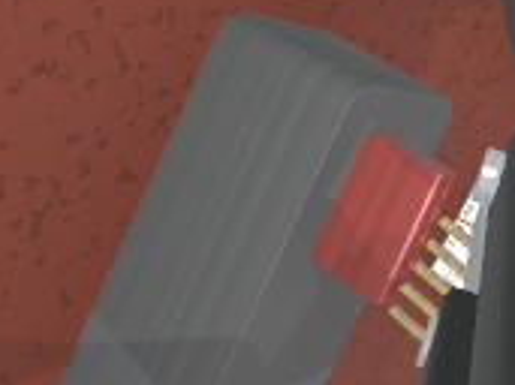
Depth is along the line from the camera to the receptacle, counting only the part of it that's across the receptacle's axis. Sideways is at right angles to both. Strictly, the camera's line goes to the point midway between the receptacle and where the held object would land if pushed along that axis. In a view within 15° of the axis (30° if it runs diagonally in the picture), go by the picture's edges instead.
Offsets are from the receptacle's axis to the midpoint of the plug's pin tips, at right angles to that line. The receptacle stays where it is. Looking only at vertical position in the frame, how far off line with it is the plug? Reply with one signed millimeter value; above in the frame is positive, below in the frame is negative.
-2.8 mm
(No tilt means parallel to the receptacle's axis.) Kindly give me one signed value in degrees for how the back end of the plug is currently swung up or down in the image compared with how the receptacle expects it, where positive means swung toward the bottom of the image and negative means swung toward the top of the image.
+7°
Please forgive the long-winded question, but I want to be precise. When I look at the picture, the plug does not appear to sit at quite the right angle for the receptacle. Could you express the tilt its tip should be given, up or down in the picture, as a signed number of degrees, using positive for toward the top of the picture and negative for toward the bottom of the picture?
-7°
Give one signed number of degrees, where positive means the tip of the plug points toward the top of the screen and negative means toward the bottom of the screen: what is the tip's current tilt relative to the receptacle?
7
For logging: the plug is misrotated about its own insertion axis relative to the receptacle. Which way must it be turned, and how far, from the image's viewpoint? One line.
clockwise 7 degrees
